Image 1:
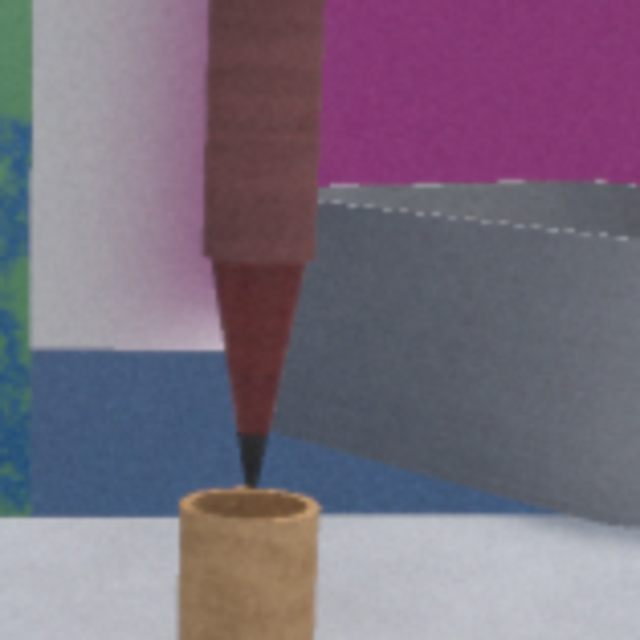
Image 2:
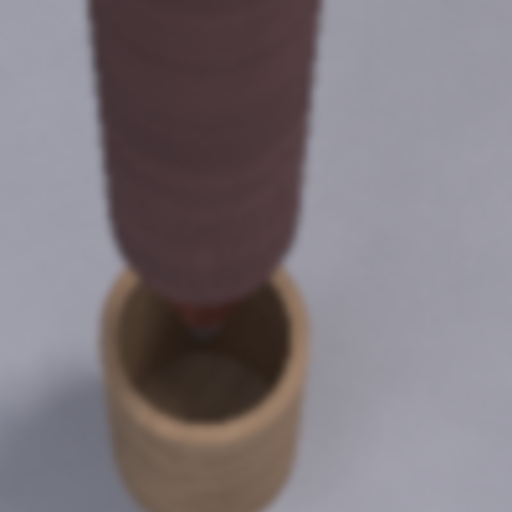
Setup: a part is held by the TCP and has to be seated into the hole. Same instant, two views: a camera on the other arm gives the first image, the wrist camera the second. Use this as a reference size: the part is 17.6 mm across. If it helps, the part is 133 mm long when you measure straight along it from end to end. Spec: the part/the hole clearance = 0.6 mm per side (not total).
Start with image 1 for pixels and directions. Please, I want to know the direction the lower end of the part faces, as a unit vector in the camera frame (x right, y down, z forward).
[-0.03, 0.98, 0.21]
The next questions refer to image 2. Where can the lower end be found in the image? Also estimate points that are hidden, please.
(203, 331)
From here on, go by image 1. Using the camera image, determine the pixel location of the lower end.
(251, 487)
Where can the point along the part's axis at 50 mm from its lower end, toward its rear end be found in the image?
(261, 171)
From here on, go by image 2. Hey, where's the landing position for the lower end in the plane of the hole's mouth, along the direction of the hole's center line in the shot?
(203, 339)
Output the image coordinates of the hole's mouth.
(204, 337)
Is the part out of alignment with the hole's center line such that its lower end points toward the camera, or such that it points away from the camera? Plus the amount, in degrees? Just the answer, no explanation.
0 degrees
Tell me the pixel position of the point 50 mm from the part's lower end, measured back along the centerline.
(204, 154)
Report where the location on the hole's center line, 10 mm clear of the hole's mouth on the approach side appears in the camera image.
(204, 308)
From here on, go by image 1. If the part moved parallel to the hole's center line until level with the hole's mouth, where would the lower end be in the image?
(250, 504)
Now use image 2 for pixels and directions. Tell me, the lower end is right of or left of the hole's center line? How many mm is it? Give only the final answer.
left, 0.1 mm
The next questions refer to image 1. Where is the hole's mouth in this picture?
(250, 504)
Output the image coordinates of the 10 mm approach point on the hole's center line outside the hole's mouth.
(252, 443)
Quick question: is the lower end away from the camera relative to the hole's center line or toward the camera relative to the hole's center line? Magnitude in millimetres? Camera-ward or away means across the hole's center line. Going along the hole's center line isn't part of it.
toward, 0.2 mm
